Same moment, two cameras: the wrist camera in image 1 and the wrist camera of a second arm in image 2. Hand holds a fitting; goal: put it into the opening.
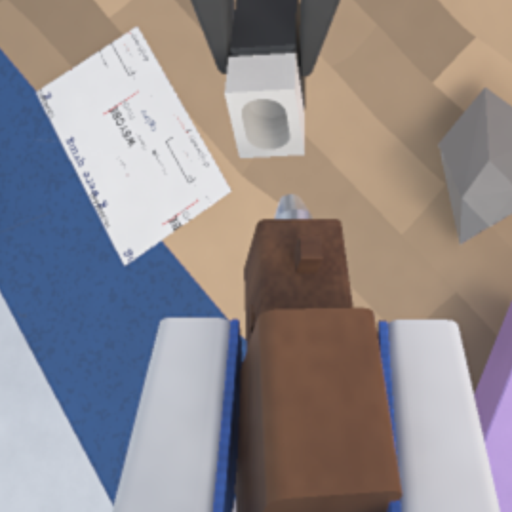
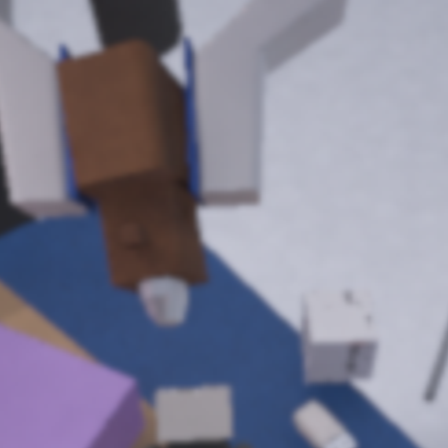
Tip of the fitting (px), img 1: (288,206)
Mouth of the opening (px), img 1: (266,125)
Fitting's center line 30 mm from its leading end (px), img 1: (305,419)
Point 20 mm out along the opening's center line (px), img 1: (259,236)
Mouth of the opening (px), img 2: (193,389)
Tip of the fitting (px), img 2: (169,322)
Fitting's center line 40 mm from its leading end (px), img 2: (130,92)
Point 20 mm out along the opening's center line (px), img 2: (185,269)
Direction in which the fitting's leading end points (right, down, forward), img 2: [0.16, 0.99, 0.03]
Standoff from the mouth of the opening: 11.7 mm
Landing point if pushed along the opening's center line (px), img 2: (173,390)
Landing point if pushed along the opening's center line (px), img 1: (289,144)

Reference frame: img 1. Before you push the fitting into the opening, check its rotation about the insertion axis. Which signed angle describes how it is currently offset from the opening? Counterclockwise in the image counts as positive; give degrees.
-16°

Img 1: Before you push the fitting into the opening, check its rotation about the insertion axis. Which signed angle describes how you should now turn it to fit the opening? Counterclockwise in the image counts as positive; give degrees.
+16°

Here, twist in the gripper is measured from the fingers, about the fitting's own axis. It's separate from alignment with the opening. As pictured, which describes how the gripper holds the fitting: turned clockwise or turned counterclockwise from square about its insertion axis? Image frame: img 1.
It's held turned clockwise from square.

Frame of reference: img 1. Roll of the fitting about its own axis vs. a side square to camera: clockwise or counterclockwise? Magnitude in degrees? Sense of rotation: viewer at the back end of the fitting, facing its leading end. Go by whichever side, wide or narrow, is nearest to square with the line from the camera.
Clockwise, 13 degrees

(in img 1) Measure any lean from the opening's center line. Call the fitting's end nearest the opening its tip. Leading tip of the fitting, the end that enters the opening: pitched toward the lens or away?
Toward the lens

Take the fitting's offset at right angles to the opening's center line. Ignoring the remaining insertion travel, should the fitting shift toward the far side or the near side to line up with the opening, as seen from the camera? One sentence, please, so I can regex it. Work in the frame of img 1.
It should shift toward the near side.

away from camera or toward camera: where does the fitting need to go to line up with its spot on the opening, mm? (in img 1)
toward camera, 5.1 mm

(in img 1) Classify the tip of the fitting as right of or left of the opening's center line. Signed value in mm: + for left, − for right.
-4.3

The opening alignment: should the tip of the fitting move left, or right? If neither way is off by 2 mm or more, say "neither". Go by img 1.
Left
